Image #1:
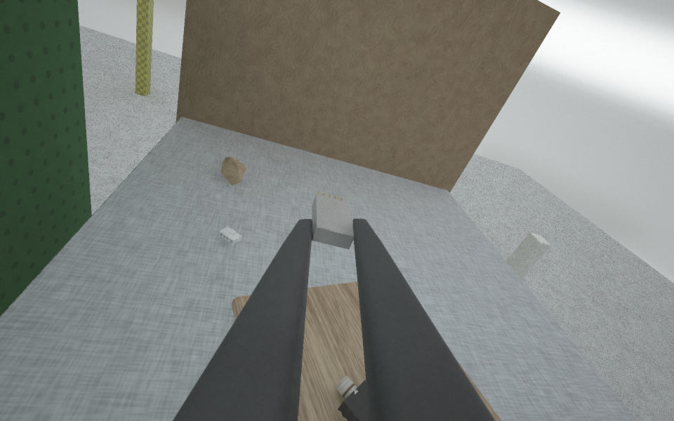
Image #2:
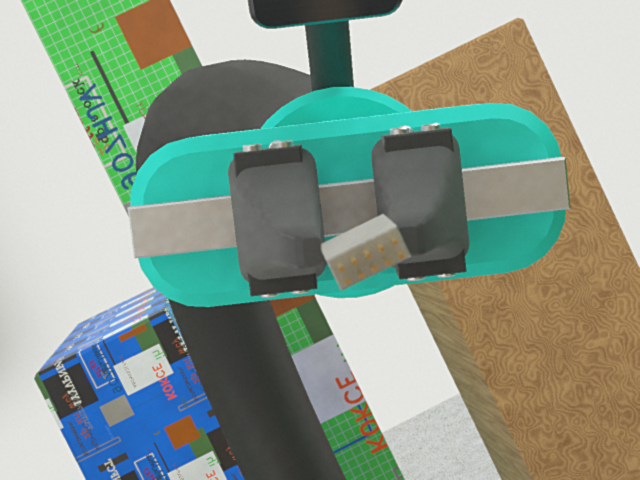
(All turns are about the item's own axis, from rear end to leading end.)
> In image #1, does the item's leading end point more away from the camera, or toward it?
Away
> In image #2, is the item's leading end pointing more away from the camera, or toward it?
Toward
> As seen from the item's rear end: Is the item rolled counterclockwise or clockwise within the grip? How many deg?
19° clockwise
